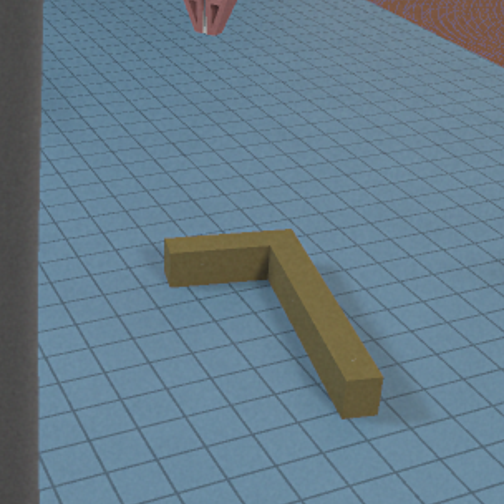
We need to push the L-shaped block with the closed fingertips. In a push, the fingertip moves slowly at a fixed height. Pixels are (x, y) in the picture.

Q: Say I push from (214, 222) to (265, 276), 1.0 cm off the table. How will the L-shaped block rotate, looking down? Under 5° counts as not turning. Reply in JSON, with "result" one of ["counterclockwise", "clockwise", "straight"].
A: {"result": "straight"}
